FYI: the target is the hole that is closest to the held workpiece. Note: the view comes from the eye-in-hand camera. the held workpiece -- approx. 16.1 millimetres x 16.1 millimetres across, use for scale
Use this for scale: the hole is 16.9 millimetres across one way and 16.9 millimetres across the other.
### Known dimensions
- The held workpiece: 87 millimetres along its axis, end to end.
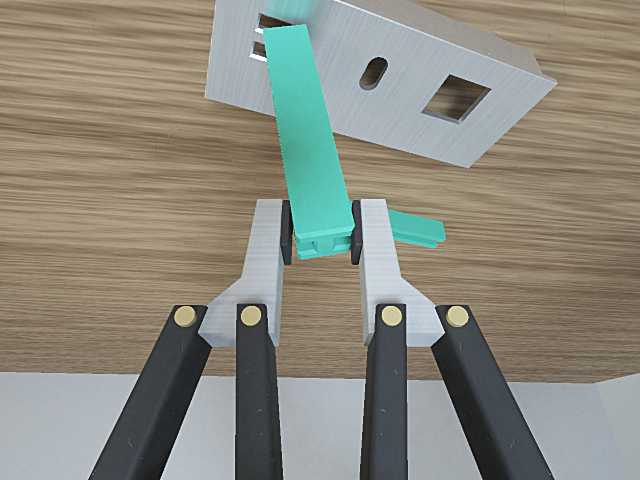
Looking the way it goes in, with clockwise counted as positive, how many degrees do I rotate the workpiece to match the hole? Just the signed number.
+20
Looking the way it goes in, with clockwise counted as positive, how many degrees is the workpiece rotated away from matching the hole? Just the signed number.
-20
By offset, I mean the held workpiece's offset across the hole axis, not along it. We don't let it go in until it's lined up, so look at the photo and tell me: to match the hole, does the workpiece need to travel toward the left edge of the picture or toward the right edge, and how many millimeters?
Toward the left edge, 3.1 mm
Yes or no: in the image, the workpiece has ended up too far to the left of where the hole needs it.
No
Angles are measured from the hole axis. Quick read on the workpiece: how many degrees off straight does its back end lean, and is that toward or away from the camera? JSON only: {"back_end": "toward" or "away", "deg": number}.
{"back_end": "away", "deg": 2}
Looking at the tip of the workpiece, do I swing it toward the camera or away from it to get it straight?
Away
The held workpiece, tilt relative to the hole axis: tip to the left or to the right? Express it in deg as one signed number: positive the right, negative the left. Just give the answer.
-10
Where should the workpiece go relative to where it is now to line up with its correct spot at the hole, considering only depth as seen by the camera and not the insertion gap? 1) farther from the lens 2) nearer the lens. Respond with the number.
1
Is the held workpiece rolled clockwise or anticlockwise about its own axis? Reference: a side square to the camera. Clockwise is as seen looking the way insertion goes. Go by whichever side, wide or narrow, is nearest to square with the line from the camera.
Clockwise
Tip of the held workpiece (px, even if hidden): (285, 44)
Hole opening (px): (277, 43)
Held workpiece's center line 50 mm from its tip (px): (305, 144)
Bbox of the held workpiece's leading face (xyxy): [266, 25, 304, 61]
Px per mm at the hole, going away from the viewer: 2.4
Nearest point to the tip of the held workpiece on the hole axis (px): (277, 46)
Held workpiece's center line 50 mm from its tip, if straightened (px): (278, 139)
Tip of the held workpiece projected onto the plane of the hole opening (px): (285, 41)
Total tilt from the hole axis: 10°
